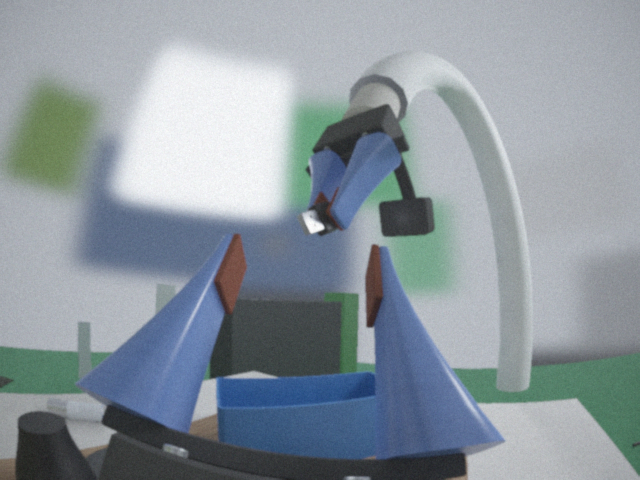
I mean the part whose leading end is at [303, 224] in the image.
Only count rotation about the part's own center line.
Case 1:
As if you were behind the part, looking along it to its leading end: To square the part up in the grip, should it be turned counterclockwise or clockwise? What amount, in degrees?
16 degrees counterclockwise
